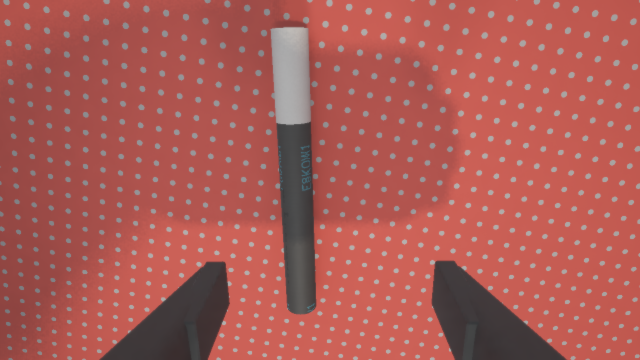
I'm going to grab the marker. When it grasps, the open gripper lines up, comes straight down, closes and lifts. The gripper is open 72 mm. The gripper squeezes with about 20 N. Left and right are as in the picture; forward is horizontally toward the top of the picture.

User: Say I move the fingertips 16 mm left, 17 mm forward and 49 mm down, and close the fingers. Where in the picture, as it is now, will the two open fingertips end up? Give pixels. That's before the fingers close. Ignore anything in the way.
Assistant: (217, 191) and (373, 190)

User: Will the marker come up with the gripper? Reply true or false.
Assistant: false

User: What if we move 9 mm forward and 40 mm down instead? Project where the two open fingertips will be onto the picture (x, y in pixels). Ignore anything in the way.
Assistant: (248, 215) and (411, 214)

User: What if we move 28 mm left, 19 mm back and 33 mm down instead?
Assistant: (186, 278) and (346, 277)

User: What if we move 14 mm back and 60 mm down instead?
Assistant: (258, 241) and (399, 240)

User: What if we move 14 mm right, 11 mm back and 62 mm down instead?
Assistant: (285, 233) and (426, 233)
